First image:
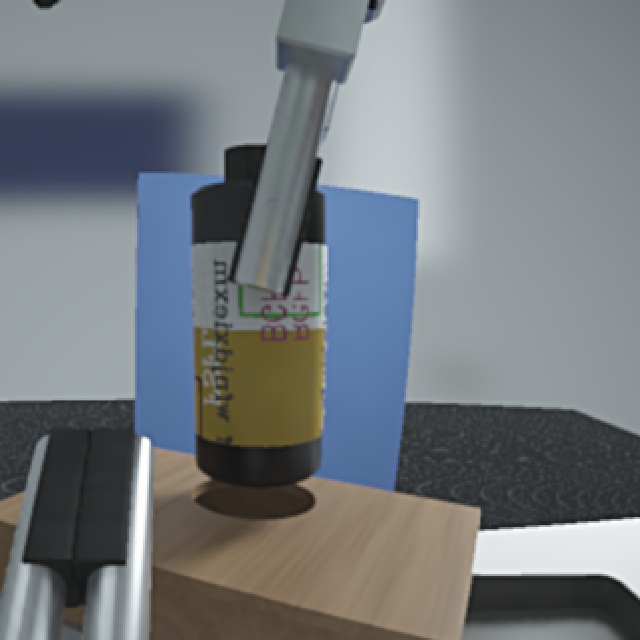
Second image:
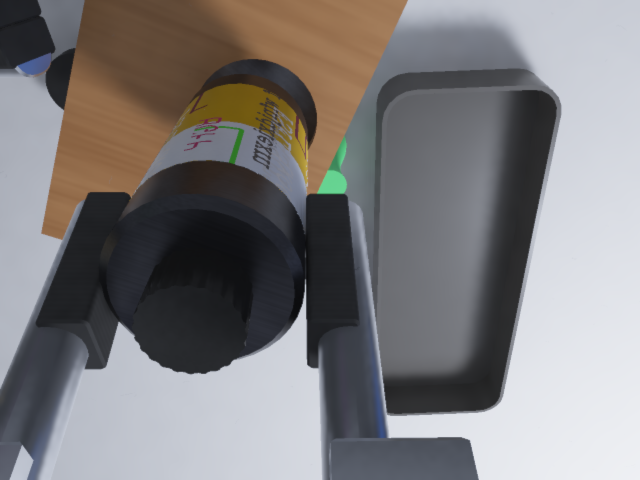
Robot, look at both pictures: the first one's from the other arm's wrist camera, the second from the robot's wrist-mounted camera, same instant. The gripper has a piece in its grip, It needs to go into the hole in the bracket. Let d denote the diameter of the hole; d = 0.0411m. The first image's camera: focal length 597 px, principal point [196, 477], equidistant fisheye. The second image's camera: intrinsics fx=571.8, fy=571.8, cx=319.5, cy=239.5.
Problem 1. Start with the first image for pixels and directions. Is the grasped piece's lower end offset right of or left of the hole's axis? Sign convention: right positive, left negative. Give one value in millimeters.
0.8
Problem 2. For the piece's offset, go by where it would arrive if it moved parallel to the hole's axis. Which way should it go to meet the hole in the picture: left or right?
Left
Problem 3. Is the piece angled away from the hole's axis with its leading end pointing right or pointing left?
Right
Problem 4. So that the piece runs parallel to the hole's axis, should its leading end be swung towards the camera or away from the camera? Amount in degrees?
Towards, 1°
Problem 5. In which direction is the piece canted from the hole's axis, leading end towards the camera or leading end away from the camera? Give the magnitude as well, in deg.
Away, 1°
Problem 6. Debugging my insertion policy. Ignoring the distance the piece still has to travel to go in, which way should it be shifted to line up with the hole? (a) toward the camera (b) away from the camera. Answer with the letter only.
b
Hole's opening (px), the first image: [254, 495]
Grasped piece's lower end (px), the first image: [258, 468]
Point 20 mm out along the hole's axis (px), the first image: [257, 436]
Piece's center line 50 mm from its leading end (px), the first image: [259, 309]
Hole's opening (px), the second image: [256, 120]
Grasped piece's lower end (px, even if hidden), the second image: [246, 134]
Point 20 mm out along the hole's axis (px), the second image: [251, 144]
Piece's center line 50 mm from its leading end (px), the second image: [225, 205]
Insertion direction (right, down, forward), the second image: [-0.02, -0.55, 0.84]
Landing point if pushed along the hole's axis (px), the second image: [248, 122]
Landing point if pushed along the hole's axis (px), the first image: [256, 498]
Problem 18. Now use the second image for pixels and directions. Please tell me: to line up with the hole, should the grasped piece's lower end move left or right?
Right
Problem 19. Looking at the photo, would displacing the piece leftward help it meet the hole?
No
